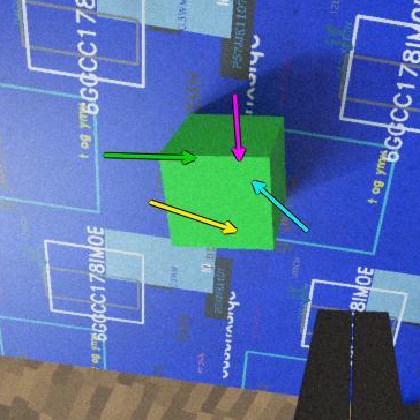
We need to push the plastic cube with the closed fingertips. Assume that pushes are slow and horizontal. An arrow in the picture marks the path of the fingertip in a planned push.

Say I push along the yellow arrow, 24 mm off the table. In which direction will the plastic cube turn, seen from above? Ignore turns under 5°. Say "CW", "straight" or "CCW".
CCW
